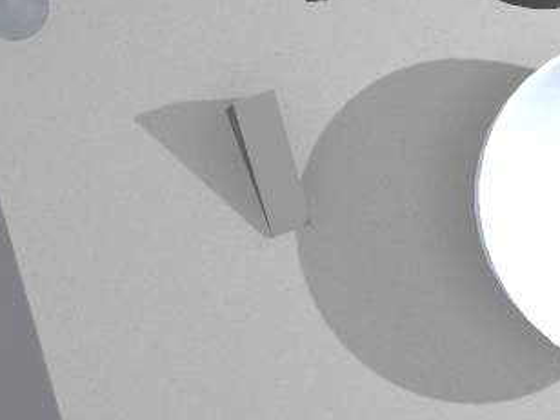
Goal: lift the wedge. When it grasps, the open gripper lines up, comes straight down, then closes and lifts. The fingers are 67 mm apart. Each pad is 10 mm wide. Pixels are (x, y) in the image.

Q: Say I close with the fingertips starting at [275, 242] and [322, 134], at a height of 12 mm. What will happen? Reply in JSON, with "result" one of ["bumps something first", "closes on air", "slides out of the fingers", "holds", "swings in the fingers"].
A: {"result": "slides out of the fingers"}
